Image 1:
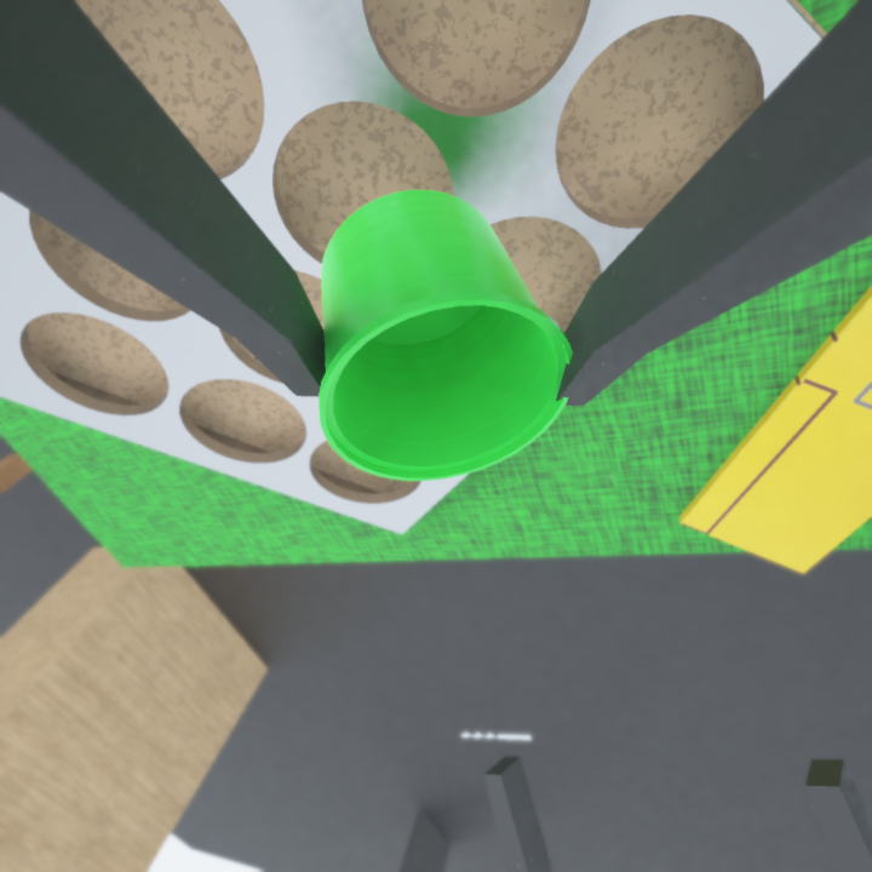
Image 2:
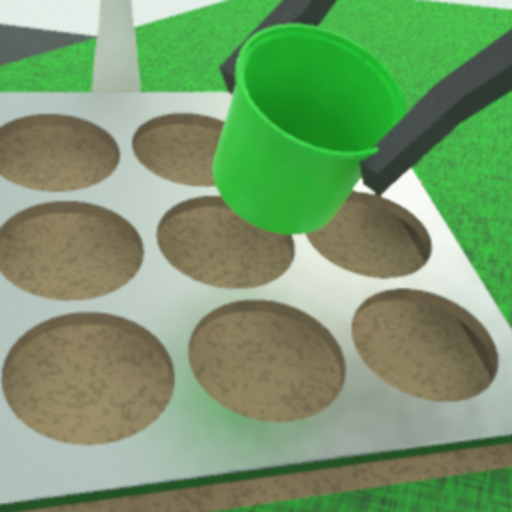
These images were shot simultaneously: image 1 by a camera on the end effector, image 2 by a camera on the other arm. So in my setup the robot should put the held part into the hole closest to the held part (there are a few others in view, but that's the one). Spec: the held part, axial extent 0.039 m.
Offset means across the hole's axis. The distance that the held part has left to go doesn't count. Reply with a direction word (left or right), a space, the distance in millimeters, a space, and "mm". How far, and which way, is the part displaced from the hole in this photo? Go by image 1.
right 14.4 mm

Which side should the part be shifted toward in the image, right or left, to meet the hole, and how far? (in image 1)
Left, 14.4 mm

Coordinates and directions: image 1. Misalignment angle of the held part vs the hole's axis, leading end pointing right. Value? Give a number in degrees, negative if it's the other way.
-14

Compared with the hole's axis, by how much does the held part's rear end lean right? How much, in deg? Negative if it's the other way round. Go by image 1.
+14

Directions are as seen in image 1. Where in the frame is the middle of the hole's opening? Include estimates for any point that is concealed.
[363, 200]

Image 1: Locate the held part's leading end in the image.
[412, 276]

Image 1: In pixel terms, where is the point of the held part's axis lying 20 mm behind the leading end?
[430, 336]

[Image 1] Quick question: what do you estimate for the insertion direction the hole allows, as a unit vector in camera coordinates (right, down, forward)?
[0.03, -0.76, 0.65]

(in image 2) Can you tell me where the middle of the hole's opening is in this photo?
[226, 239]

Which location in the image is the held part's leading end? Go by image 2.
[277, 180]

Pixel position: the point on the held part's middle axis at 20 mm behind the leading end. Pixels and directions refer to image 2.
[299, 135]

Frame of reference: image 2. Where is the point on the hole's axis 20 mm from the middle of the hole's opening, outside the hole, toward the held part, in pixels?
[235, 192]

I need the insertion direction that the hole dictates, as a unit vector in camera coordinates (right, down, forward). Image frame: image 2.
[-0.16, 0.70, 0.69]

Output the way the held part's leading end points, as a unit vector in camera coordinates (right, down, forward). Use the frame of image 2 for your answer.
[-0.28, 0.53, 0.80]

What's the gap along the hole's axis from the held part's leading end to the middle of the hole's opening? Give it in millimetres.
34.6 mm

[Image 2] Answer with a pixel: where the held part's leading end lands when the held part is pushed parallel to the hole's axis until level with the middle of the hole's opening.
[257, 263]

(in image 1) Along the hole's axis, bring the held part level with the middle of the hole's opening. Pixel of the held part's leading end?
[420, 201]
